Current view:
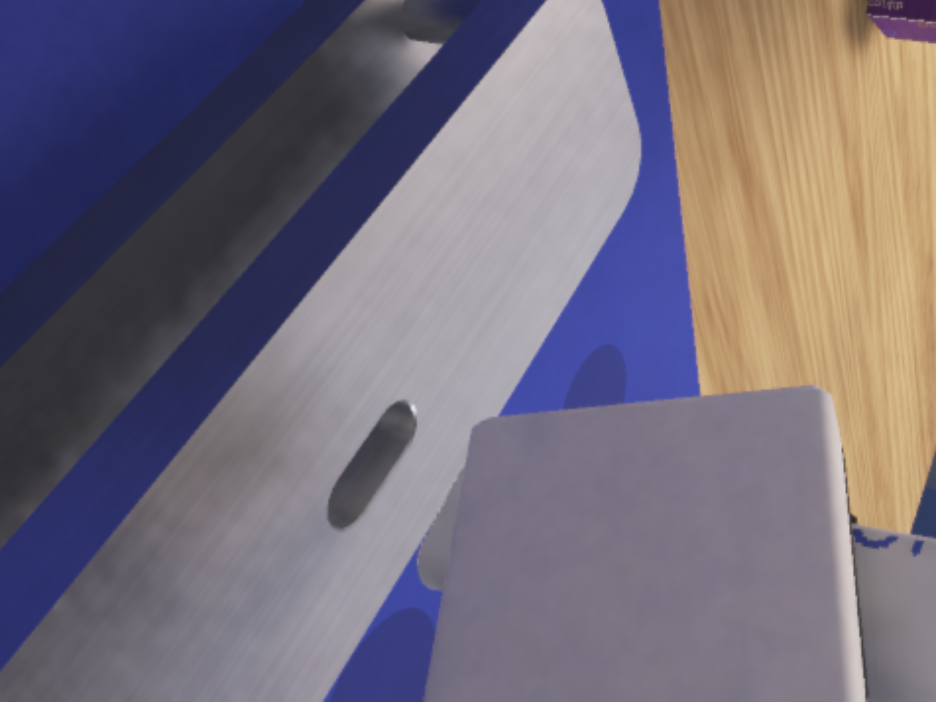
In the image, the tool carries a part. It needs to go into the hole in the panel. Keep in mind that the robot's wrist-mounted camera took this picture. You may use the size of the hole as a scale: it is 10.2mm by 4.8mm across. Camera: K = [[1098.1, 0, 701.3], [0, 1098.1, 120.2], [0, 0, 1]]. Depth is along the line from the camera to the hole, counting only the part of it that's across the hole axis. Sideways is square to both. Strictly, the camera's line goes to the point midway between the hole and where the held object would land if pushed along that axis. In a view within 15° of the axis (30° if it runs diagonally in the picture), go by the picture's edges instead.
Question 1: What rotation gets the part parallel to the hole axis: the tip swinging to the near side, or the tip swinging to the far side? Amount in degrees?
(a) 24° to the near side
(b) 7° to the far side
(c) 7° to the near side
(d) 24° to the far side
c

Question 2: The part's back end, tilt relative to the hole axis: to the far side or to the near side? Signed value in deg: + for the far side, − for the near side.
-7

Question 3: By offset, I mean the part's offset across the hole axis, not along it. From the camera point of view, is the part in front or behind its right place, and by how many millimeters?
Behind, 2 mm

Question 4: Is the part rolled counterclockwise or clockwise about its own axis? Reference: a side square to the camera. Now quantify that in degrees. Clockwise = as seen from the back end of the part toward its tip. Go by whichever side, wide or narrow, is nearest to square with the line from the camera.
21° clockwise

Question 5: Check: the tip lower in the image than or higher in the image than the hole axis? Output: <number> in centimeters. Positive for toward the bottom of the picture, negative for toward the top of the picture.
+0.2

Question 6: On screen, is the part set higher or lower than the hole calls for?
lower

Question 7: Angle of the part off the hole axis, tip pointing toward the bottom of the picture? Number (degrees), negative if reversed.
+6

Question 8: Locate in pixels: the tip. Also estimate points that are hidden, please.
(450, 518)

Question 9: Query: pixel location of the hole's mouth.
(374, 463)

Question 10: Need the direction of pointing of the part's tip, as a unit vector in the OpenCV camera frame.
[-0.89, 0.00, 0.46]

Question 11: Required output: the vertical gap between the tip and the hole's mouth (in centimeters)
0.7

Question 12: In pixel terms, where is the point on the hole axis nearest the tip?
(444, 488)

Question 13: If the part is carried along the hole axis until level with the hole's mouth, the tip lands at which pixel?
(381, 493)

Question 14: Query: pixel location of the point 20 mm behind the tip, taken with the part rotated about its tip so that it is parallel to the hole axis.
(696, 607)

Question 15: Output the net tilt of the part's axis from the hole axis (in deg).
9
